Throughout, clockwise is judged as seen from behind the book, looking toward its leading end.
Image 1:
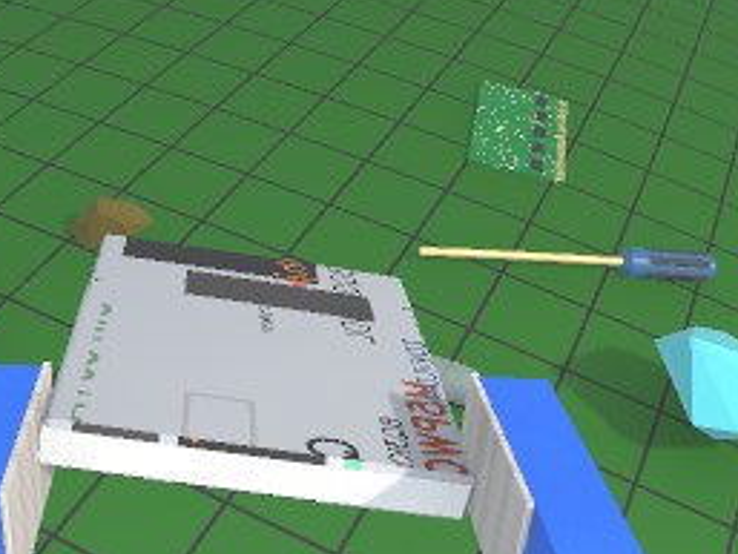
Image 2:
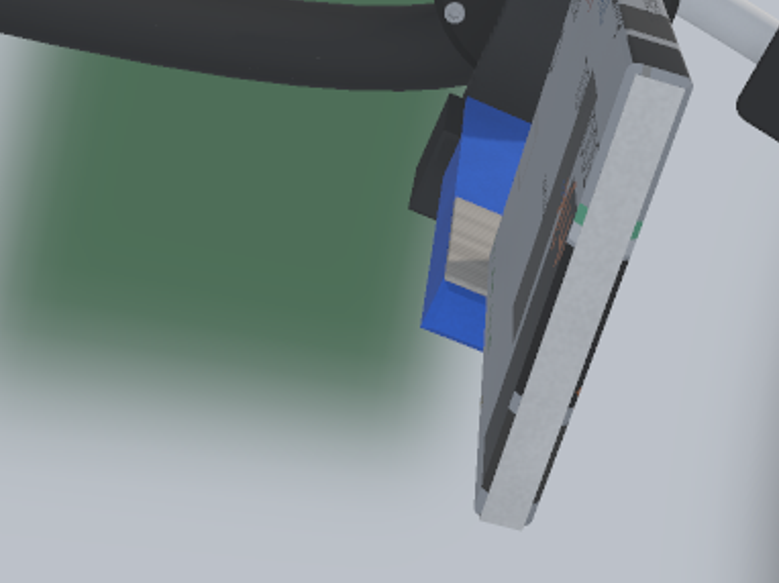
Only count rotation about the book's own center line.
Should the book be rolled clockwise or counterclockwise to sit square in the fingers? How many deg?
7 degrees counterclockwise
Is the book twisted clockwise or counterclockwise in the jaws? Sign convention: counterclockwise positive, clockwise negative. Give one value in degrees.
-7
